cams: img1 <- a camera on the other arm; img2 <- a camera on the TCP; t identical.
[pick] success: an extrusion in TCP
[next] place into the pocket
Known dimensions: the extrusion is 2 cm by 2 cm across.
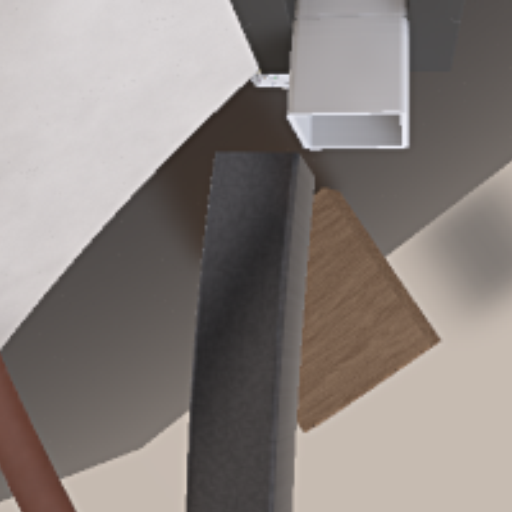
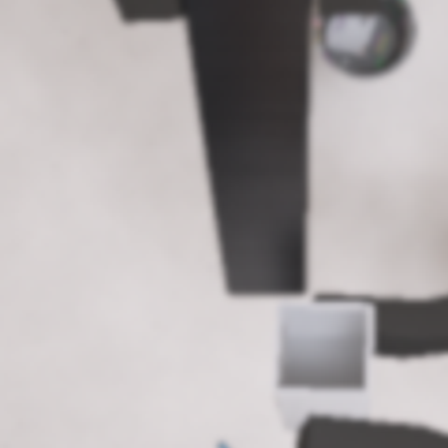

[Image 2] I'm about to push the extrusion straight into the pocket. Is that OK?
No. Tilt the extrusion's tail end 4 degrees left and 2 degrees closer to the camera, pivoting on its tip. Roll it 3 degrees clockwise, as seen from its tail end. Shift the extrusion 9.7 mm right and 24.1 mm closer to the camera. Then slide it straight in.

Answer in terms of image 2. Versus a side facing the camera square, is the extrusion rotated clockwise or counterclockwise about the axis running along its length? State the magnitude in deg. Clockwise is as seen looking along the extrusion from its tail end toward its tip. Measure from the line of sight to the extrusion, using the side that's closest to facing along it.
5 degrees clockwise

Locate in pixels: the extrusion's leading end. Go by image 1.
(266, 166)

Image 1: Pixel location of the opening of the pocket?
(351, 132)

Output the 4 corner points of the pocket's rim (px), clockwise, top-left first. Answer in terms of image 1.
(293, 116), (400, 114), (402, 146), (310, 147)

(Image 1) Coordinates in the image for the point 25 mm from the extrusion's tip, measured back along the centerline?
(255, 271)

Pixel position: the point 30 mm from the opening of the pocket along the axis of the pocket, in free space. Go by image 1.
(349, 274)

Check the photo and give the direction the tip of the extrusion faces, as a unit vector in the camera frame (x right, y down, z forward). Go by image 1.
[0.05, -0.99, 0.15]

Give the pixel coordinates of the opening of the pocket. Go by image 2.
(323, 347)

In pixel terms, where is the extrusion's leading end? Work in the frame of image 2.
(267, 260)

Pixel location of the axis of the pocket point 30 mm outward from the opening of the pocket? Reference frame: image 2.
(317, 298)

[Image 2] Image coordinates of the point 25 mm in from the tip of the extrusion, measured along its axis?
(263, 206)

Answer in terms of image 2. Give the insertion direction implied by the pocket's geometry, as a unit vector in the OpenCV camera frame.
[0.02, 0.36, 0.93]

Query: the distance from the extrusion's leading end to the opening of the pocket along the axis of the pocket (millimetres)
3.0

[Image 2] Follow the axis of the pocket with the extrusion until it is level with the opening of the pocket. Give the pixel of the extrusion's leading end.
(268, 265)

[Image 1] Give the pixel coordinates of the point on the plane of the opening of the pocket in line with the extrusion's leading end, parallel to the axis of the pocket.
(267, 153)
